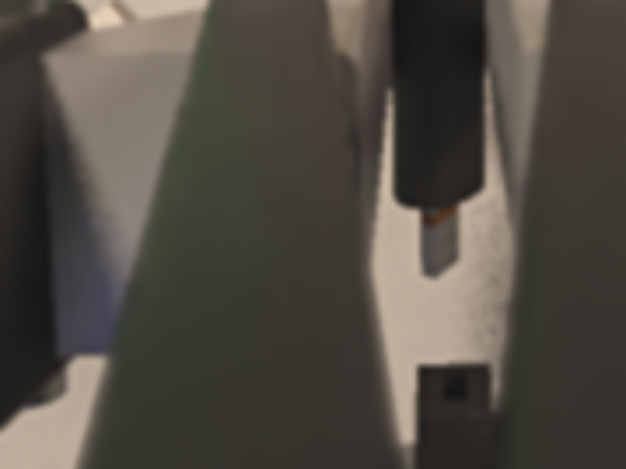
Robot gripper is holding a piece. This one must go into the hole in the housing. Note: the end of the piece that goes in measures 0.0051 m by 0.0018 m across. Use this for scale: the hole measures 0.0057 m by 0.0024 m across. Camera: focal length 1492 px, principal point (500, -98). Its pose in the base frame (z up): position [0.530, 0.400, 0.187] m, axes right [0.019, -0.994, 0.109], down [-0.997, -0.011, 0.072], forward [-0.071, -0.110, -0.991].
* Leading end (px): (440, 268)
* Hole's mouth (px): (454, 386)
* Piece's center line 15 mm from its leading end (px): (439, 125)
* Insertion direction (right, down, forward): [0.01, 0.99, 0.15]
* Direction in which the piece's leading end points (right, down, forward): [0.00, 0.98, 0.20]
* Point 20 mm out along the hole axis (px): (451, 189)
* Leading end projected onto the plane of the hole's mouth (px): (442, 363)

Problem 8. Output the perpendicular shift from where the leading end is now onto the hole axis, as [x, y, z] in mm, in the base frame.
[-0.4, -0.8, 5.1]

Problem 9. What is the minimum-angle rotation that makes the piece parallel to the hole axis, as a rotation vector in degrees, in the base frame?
[0, 3, 0]

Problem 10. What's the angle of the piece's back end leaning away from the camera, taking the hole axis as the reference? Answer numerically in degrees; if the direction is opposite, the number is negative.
-3

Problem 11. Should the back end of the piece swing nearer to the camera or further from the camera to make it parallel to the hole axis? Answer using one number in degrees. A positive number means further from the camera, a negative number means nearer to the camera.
3

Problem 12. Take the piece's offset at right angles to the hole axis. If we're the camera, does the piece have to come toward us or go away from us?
toward us

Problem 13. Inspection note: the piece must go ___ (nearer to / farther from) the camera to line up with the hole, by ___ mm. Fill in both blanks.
Nearer to, 5.0 mm

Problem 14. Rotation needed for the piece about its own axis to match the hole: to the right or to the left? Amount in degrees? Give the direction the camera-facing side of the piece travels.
Can't tell exactly from this view: probably between 6° right and 39° right. A closer look or another angle would help.
